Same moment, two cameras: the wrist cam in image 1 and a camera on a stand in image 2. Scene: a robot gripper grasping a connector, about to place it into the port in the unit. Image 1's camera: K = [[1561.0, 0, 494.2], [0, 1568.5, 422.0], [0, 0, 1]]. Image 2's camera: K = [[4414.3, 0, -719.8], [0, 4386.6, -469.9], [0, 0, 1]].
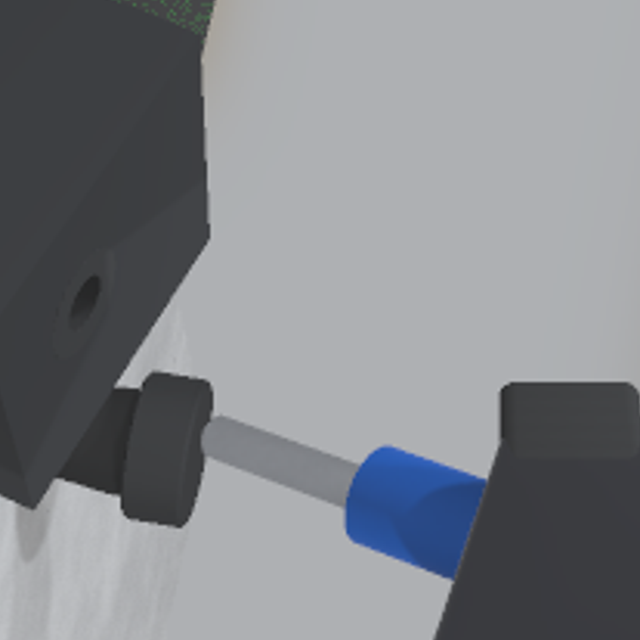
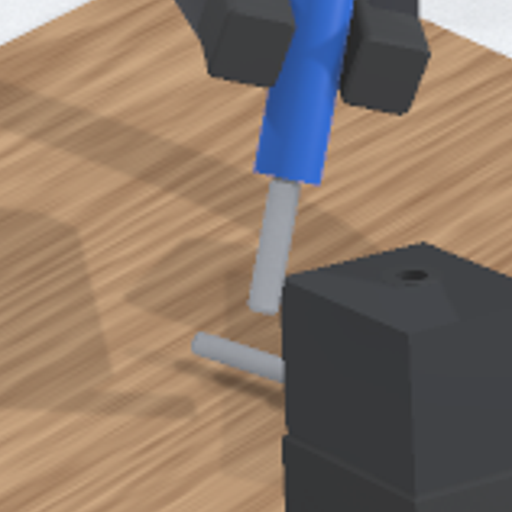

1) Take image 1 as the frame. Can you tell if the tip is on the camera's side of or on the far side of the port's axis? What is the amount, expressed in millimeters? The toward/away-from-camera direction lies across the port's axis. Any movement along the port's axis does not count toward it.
32.2 mm to the far side
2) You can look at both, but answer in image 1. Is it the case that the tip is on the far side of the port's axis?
Yes
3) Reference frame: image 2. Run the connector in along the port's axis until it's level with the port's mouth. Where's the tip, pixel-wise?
[263, 342]
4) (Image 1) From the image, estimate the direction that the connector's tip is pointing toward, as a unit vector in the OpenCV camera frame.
[-0.86, -0.28, 0.43]
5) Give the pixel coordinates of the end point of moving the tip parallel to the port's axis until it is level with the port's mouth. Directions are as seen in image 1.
[170, 416]
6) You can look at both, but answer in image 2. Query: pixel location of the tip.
[262, 312]
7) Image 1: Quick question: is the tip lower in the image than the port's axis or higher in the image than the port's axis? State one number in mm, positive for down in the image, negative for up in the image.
5.5
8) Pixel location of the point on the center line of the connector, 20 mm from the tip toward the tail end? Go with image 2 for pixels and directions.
[289, 163]
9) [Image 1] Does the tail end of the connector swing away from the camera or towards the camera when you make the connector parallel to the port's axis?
Away
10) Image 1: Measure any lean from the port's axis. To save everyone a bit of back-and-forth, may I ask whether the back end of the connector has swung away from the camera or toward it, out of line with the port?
Toward
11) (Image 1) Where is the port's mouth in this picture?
[84, 303]
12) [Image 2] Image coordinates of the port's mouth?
[412, 275]
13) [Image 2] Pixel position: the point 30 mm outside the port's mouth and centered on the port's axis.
[402, 65]
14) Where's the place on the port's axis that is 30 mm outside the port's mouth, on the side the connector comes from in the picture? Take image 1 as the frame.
[473, 472]
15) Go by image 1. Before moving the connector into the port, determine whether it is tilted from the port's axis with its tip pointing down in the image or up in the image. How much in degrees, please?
3° down
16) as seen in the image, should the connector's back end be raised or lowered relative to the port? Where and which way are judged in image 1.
it should be lowered.
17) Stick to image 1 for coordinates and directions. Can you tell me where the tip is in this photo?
[211, 434]
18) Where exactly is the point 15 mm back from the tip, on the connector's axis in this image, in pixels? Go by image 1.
[345, 484]
